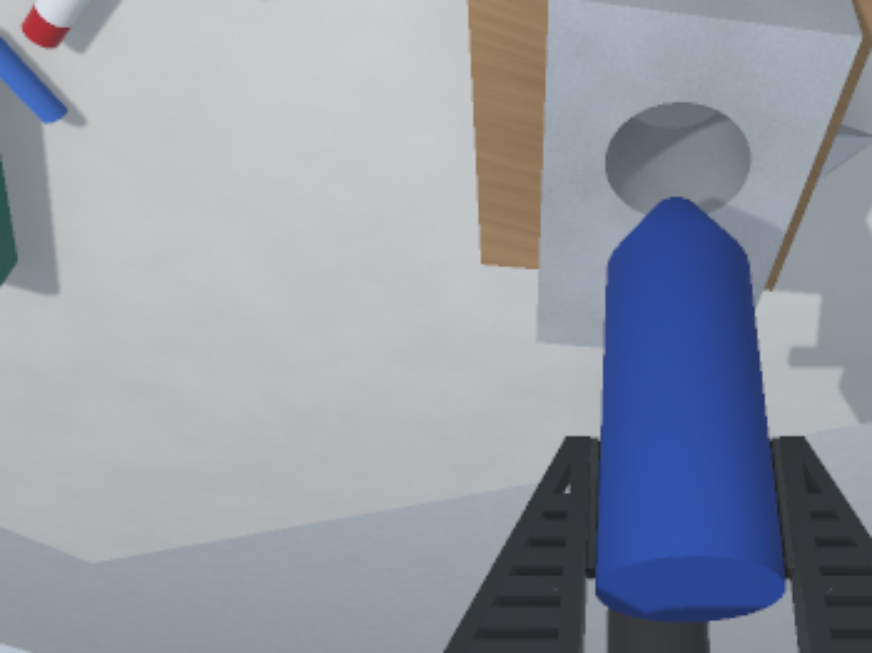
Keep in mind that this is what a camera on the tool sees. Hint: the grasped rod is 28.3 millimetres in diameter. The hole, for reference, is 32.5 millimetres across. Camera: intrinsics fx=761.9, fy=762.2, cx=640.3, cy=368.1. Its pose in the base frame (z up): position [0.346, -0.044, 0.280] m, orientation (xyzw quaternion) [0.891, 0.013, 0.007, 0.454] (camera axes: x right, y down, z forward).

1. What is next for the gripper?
It's lined up and straight, so slide it straight in.
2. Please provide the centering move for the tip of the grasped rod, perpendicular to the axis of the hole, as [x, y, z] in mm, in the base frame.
[0.9, 0.4, 0.0]
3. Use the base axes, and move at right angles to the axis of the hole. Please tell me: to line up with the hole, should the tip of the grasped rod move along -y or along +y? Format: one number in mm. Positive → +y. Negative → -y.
+0.4
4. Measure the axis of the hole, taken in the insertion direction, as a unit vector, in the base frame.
[0.00, 0.00, -1.00]
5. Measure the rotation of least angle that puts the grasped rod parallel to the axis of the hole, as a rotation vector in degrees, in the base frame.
[0, 0, 0]
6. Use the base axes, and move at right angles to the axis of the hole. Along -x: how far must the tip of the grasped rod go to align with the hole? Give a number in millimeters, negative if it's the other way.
-0.9
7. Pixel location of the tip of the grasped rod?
(675, 214)
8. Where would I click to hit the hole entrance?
(677, 165)
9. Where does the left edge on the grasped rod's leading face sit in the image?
(652, 215)
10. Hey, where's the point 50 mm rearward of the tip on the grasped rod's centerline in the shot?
(683, 415)
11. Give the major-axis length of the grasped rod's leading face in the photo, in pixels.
47 px
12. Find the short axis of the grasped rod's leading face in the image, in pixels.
35 px
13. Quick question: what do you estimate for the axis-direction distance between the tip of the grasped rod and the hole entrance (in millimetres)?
15.5 mm
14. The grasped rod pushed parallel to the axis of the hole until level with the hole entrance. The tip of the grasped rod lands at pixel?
(673, 166)
